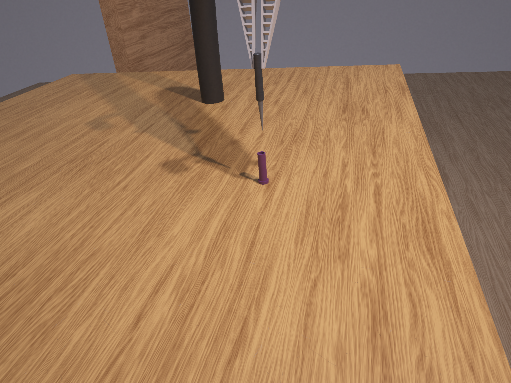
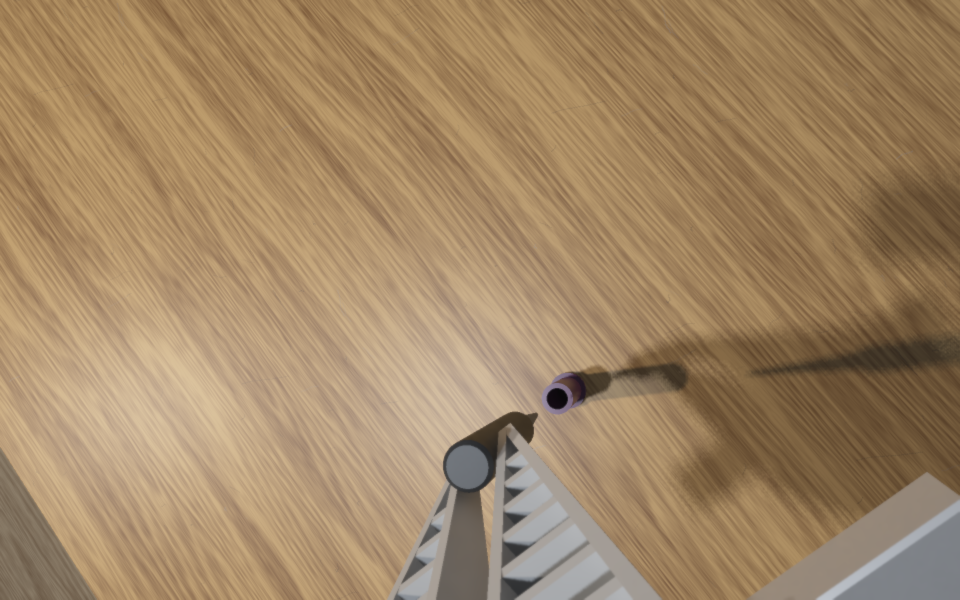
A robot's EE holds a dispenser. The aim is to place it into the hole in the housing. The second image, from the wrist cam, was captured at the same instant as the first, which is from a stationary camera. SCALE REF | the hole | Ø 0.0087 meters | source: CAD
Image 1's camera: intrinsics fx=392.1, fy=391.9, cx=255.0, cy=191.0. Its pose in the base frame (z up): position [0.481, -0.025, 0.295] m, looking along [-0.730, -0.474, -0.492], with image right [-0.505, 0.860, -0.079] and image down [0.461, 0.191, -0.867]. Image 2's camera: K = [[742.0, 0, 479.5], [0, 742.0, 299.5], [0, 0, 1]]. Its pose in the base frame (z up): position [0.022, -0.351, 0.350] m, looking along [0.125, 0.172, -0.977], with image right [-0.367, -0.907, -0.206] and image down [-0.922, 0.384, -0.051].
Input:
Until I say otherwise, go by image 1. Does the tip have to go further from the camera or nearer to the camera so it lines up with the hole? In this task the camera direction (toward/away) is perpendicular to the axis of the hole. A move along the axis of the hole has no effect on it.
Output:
Further
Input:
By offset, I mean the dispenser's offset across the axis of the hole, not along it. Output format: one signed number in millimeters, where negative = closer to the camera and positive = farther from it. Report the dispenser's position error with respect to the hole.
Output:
-1.2
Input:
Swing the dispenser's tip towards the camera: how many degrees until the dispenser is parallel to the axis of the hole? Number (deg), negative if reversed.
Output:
0.0
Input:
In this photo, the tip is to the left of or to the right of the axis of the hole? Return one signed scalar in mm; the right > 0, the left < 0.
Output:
+4.4
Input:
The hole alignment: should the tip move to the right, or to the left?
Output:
Left
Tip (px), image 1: (262, 130)
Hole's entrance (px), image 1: (261, 152)
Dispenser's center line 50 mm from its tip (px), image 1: (260, 96)
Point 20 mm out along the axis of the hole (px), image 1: (260, 140)
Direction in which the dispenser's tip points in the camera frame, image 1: [0.08, 0.87, 0.49]
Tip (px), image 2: (536, 414)
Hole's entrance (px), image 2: (557, 398)
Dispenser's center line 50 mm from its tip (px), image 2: (513, 432)
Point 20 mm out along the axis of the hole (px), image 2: (551, 402)
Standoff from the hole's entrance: 36.7 mm
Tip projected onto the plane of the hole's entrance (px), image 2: (548, 405)
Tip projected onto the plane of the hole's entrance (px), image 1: (264, 152)
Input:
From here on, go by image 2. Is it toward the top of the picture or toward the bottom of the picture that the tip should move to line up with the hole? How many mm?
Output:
Up, 2.8 mm
